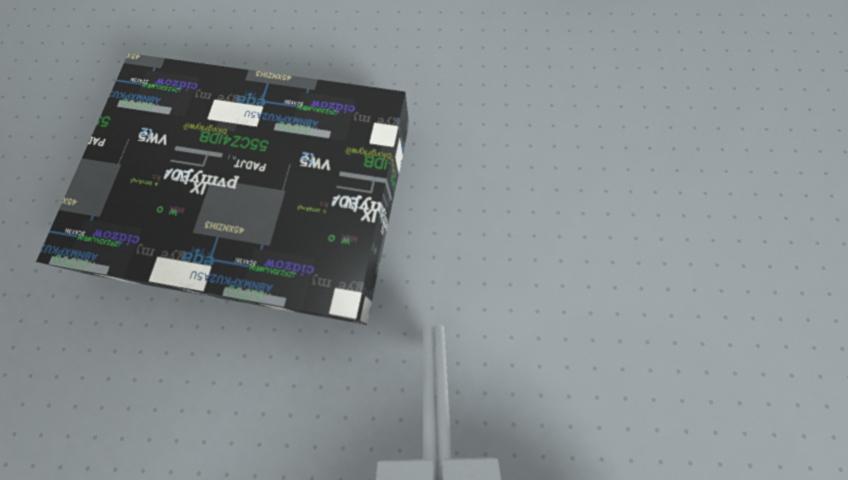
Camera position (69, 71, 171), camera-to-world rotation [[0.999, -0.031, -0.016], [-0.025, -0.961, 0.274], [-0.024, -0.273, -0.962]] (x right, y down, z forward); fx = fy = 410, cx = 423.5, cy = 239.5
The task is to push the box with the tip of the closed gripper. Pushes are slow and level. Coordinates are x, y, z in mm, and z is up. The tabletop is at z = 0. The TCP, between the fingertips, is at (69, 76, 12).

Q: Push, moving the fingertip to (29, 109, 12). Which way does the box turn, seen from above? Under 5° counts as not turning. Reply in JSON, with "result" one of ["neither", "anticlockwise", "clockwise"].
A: {"result": "neither"}

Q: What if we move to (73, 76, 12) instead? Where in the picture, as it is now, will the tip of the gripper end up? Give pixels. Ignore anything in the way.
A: (445, 340)

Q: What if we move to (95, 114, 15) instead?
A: (498, 240)
